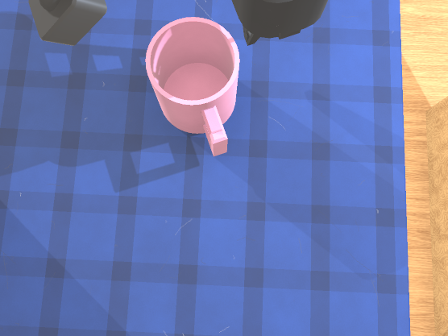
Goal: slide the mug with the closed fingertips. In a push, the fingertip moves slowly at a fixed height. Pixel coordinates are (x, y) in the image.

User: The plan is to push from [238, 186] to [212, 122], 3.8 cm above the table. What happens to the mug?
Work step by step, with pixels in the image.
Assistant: In the image, it goes mostly up.
The center of mass is at [198, 89].
The push's line passes through the center of mass.
Pushing up, through the center of mass, slides it with almost no turn.
Answer: It slides along with almost no turn.
